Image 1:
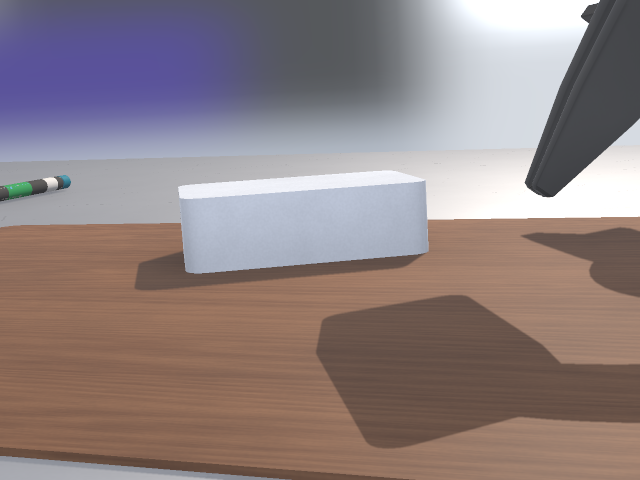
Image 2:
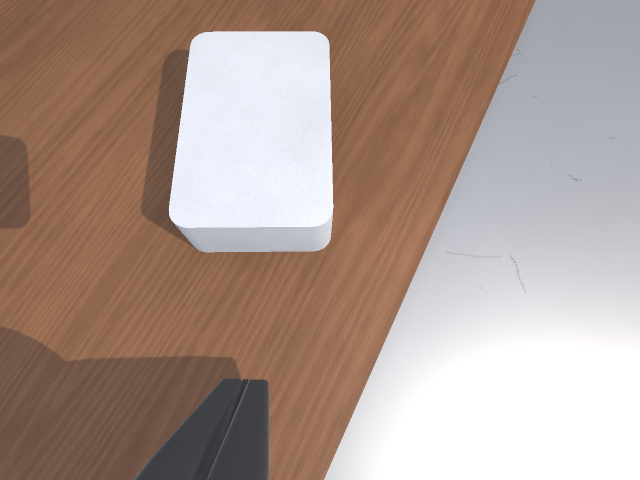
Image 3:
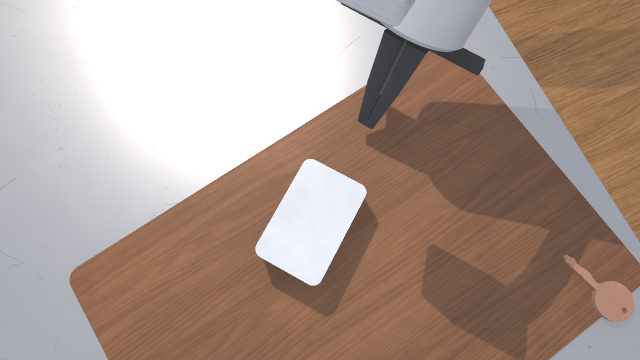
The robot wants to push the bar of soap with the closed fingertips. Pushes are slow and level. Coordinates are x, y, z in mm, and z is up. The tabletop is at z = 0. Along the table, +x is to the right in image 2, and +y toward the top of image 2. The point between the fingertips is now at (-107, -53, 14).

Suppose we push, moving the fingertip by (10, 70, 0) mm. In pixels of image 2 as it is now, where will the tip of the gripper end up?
(287, 171)

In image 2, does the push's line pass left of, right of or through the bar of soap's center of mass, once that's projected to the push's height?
Right of it

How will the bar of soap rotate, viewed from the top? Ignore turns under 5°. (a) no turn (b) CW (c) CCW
c
